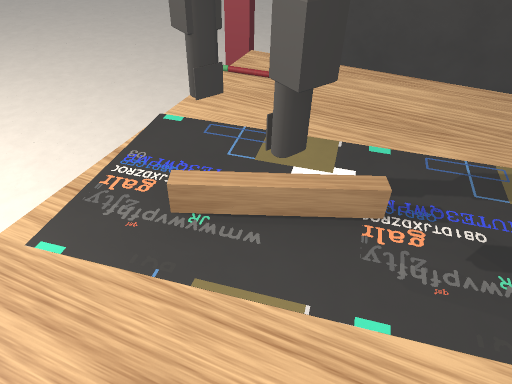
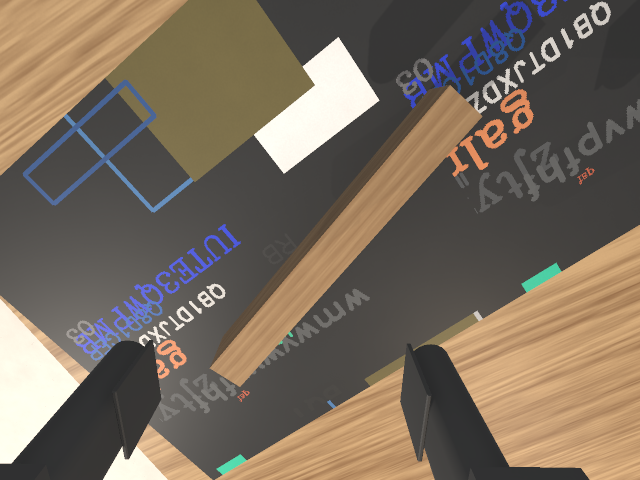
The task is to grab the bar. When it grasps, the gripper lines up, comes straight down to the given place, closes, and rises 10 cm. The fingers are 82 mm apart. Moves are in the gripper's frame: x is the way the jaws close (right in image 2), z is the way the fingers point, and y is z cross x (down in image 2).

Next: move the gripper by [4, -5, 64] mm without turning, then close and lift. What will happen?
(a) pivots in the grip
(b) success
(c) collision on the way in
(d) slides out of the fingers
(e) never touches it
b
